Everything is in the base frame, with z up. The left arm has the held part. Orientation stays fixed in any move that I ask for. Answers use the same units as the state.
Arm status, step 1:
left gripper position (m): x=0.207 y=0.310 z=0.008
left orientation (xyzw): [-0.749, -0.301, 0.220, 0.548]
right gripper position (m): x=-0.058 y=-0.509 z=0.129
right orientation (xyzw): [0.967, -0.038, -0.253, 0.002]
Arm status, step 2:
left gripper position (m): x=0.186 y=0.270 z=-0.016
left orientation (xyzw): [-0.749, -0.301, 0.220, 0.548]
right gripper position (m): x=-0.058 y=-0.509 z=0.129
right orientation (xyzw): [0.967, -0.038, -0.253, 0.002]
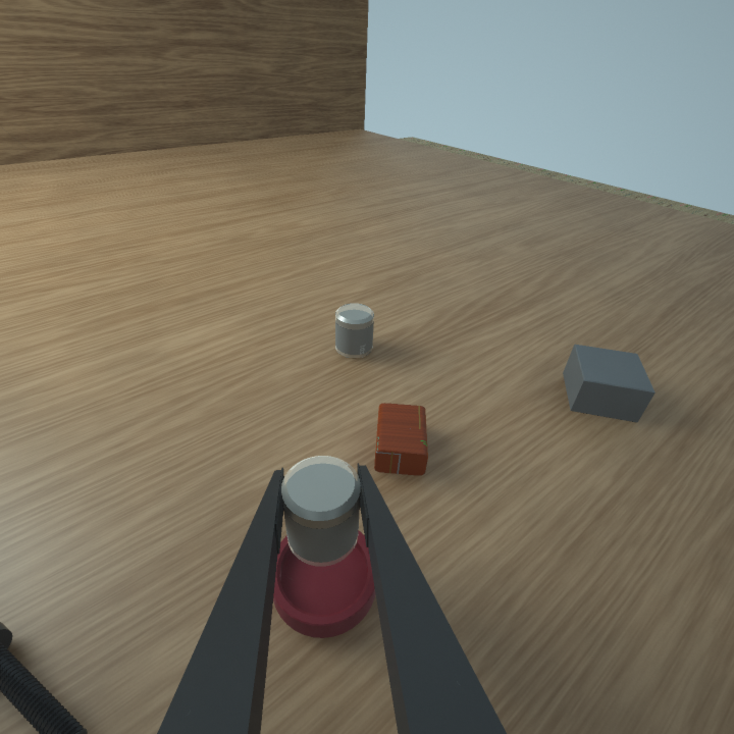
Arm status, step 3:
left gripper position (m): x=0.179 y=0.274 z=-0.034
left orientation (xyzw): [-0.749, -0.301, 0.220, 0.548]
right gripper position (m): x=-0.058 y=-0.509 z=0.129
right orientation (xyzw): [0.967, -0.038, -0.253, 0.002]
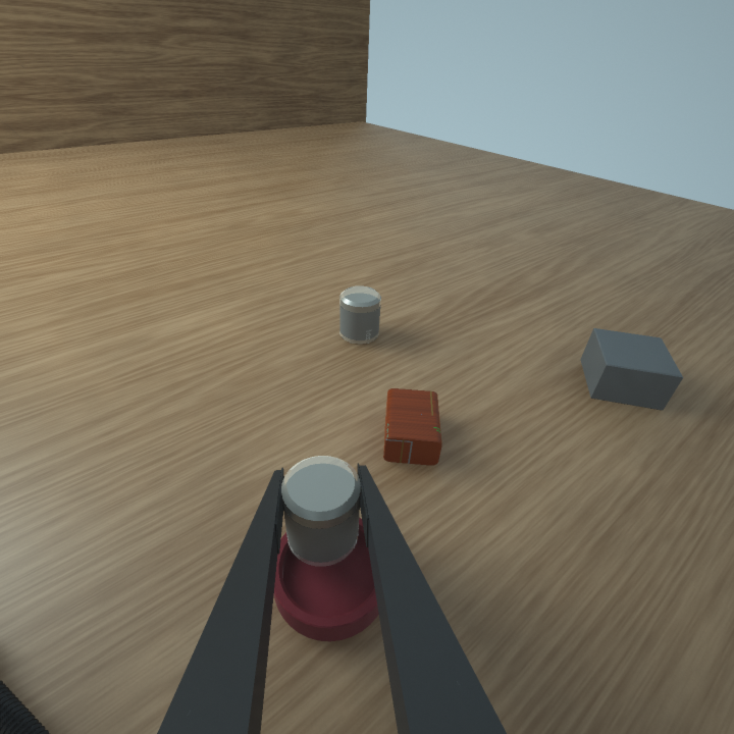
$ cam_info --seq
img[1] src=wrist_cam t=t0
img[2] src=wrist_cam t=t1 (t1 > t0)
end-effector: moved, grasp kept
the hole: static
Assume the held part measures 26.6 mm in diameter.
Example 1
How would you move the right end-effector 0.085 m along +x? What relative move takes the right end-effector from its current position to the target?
x=0.085 y=0.000 z=0.000
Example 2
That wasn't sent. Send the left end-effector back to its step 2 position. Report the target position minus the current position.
x=0.007 y=-0.004 z=0.018
